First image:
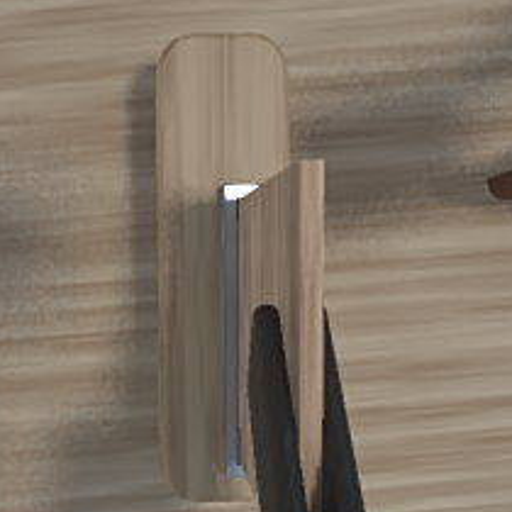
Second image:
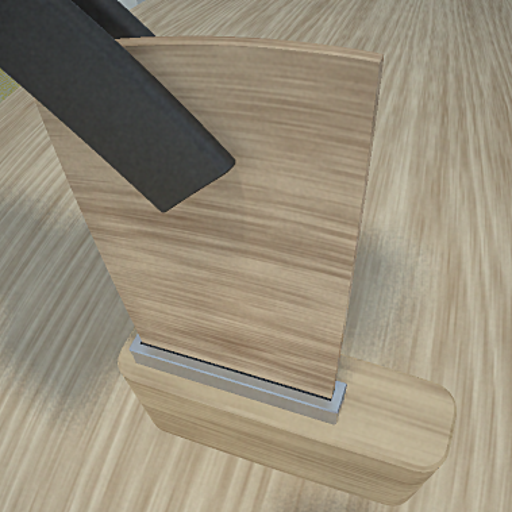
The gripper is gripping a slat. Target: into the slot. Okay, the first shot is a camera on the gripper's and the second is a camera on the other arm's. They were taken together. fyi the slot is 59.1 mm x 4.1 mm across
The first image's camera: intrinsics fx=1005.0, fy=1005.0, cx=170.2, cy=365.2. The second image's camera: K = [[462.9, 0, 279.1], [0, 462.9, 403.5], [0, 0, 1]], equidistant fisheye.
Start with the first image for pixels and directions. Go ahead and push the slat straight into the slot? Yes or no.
Yes. It's lined up and straight, so slide it straight in.
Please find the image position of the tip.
[246, 331]
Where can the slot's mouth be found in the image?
[246, 333]
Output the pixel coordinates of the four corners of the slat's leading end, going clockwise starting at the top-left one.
[238, 197], [253, 197], [253, 461], [239, 462]
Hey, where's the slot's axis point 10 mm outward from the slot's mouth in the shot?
[251, 337]
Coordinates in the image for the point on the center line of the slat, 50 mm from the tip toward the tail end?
[273, 354]
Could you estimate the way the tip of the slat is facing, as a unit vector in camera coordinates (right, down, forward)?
[-0.02, -0.11, 0.99]
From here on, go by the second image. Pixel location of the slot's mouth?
[232, 364]
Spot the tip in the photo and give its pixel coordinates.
[233, 364]
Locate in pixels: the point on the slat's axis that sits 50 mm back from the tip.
[205, 233]
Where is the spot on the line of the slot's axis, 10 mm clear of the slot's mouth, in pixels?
[227, 345]
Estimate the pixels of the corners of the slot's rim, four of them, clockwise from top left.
[145, 333], [335, 388], [331, 401], [139, 343]
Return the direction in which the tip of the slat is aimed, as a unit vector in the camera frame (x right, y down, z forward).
[0.02, 0.43, 0.90]
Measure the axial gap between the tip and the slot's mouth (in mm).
0.2 mm
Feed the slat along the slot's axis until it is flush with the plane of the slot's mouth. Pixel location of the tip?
[233, 364]
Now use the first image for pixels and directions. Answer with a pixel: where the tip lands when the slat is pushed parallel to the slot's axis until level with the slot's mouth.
[246, 331]
